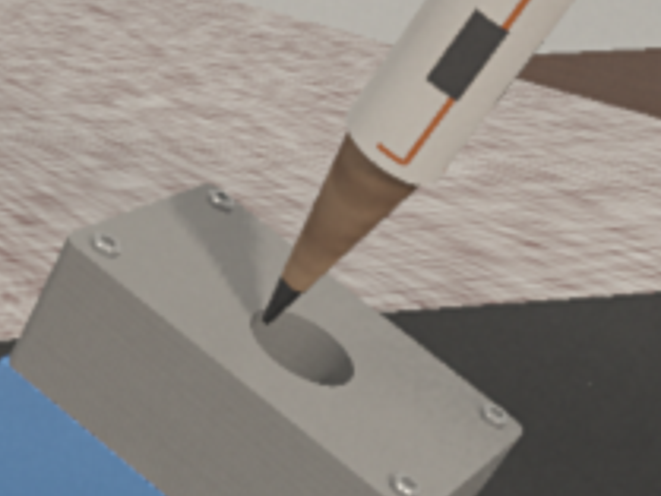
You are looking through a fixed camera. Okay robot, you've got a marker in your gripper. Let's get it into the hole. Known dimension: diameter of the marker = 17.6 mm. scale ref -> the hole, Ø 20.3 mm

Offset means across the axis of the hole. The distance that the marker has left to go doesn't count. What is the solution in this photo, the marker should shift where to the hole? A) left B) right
B
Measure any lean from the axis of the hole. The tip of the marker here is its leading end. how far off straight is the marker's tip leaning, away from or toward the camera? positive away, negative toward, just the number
+3.5°
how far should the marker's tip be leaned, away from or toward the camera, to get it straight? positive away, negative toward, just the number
-3.5°
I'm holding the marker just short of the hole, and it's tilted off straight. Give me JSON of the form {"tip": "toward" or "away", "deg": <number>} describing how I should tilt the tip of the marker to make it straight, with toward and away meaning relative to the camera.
{"tip": "toward", "deg": 3.5}
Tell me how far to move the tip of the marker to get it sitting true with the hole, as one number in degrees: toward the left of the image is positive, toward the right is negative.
-4.9°
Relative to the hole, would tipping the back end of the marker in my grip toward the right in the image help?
No
